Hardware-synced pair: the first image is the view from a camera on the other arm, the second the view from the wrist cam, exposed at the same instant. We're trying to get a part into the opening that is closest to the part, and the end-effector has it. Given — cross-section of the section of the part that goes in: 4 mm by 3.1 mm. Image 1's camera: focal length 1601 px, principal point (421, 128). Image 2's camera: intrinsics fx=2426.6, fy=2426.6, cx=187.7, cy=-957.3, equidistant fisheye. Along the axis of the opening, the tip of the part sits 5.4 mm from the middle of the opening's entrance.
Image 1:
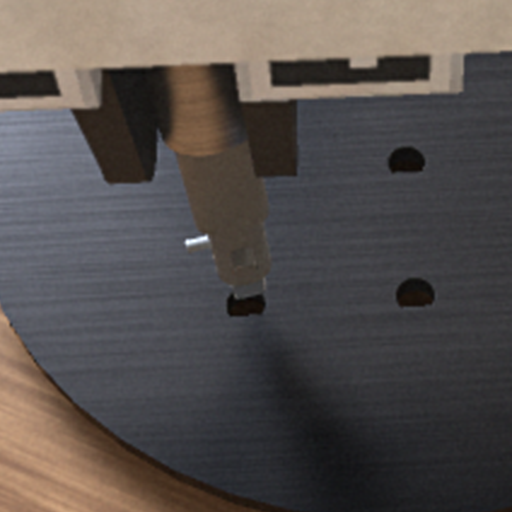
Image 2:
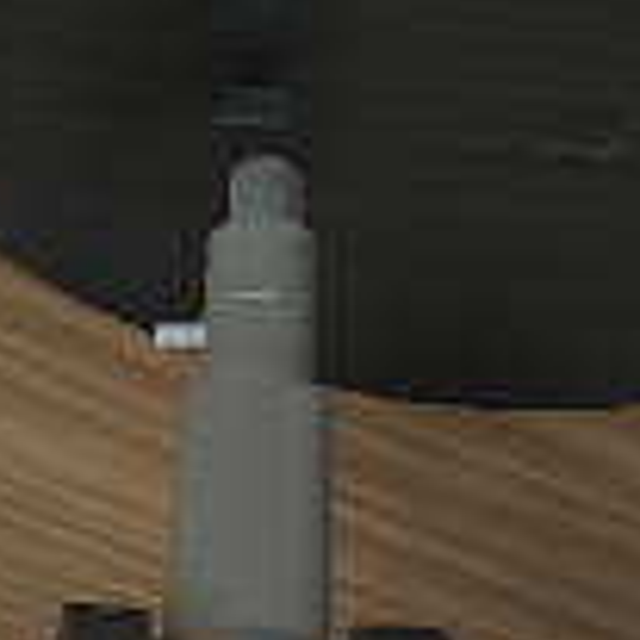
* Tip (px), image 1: (249, 287)
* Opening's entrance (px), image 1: (245, 304)
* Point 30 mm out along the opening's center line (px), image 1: (218, 170)
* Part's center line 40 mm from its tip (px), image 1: (201, 89)
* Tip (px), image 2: (266, 179)
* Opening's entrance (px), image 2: (252, 105)
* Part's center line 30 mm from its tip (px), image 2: (247, 599)
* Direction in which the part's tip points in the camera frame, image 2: [0.05, -0.32, 0.95]
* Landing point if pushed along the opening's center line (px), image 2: (266, 115)
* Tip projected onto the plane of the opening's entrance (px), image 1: (253, 309)
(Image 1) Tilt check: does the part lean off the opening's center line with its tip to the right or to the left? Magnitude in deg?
Right, 1°
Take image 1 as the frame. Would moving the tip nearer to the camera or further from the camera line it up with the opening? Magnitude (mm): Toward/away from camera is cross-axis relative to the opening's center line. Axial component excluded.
Further, 1 mm
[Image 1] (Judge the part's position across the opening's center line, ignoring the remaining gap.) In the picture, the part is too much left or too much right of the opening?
Too much right
